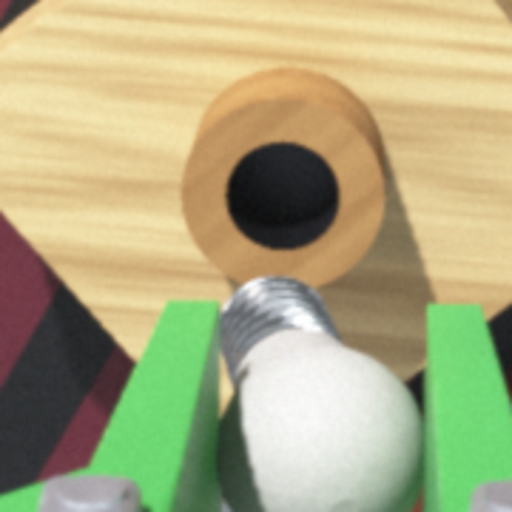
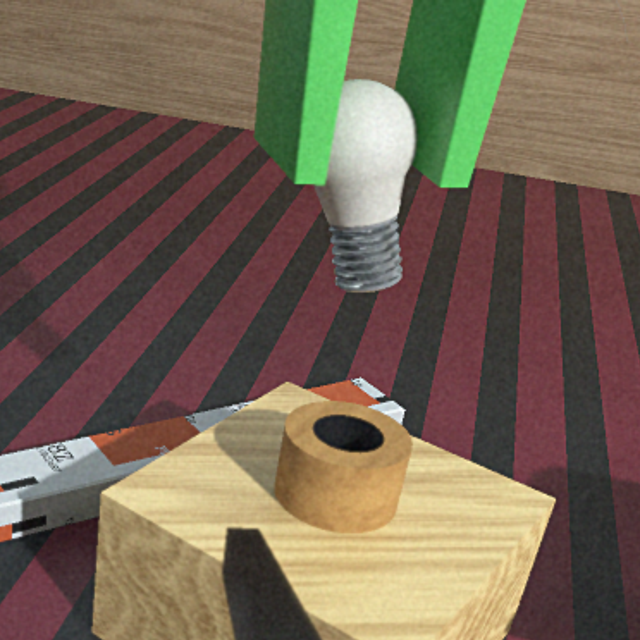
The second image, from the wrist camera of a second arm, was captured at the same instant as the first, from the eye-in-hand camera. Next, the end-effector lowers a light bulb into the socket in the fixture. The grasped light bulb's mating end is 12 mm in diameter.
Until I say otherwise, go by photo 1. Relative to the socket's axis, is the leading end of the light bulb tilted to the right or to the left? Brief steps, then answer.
Leading end at [271, 323]
30 mm back along its center line: [334, 485]
If it were straight, that would be at [252, 452]
The difference has a component of 85.5 px to the right
At about 11.21 px/mm, that's 85.5 / 11.21 = 7.6 mm
Its rear end leans asin(7.6 / 30) = 15° that way, so its leading end points to the left
So: Left

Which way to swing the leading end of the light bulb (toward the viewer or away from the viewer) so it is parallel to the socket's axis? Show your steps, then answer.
Leading end at [271, 323]
30 mm back along its center line: [334, 485]
If it were straight, that would be at [252, 452]
The difference has a component of 26.5 px away from the viewer
At about 10.28 px/mm, that's 26.5 / 10.28 = 2.6 mm
Its rear end leans asin(2.6 / 30) = 5° that way, so its leading end points toward the viewer
So: Away

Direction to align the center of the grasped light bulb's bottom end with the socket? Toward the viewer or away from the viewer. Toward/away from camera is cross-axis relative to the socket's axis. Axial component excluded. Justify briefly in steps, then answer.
Photo 1: leading end at [271, 323], socket at [282, 196]
Photo 2: leading end at [368, 281], socket at [348, 433]
Let g be the gap along the axis, d the offset away from photo 1's camera, and s the offset to the right in photo 1
s ≈ 0.9 mm
In photo 1 it looks 13.2 mm out along the axis: 0.32 g + 0.95 d - 0.01 s = 13.2
In photo 2 it looks 27.1 mm out along the axis: 0.86 g + 0.48 d - 0.16 s = 27.1
Solving: g = 29.5 mm, d = 4.0 mm
So: Toward
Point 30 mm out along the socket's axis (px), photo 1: [268, 288]
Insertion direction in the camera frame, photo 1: [-0.01, -0.25, 0.97]
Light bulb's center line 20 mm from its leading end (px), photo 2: [358, 169]
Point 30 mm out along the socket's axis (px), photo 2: [379, 286]
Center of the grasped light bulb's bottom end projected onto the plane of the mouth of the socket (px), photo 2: [339, 421]
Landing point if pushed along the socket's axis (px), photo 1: [285, 229]
